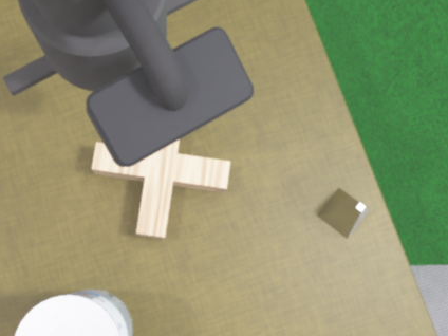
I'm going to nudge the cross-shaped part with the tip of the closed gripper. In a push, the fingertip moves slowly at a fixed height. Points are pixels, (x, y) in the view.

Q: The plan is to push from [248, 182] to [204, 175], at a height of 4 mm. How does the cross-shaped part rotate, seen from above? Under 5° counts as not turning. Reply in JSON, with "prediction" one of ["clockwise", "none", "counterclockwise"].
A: {"prediction": "none"}
